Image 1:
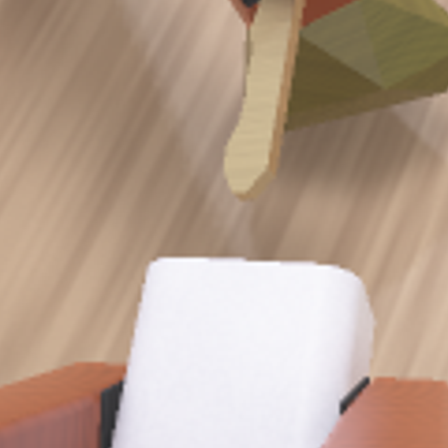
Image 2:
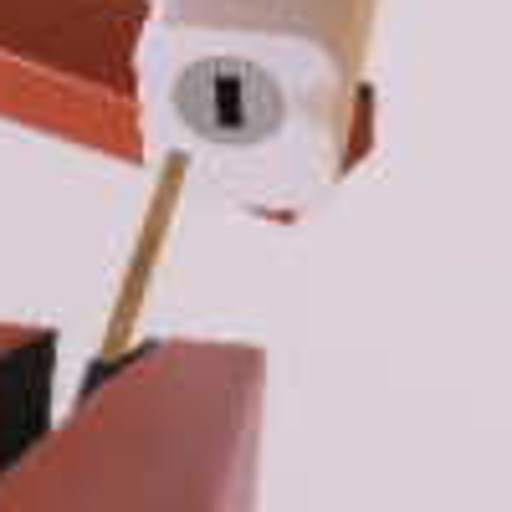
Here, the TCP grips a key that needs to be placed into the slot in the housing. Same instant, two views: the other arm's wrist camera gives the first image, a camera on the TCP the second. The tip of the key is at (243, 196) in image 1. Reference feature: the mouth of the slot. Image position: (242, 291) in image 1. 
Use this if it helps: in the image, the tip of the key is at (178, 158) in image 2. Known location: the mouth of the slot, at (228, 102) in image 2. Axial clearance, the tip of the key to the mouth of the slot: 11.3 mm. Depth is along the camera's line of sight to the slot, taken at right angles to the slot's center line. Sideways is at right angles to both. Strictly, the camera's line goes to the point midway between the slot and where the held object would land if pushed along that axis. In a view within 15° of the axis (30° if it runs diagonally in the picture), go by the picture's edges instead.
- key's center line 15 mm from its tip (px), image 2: (144, 255)
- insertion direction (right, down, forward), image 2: [0.06, -0.60, 0.79]
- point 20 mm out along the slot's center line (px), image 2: (190, 222)
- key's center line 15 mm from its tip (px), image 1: (262, 90)
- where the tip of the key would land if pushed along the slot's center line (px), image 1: (228, 281)
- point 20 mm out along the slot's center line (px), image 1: (266, 146)

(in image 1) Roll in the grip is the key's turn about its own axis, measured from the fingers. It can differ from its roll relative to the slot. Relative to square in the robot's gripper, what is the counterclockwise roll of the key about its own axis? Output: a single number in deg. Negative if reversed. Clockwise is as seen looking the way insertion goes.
-18

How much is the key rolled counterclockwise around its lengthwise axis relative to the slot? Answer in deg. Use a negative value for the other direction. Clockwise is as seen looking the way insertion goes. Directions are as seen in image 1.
-18
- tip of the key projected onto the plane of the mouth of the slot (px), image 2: (200, 93)
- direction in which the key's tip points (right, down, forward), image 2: [0.06, -0.60, 0.79]

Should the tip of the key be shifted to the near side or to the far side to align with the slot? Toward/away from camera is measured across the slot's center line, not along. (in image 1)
far side

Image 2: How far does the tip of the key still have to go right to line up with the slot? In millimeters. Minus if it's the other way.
3

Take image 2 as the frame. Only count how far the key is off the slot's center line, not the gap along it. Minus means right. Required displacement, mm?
-3 mm
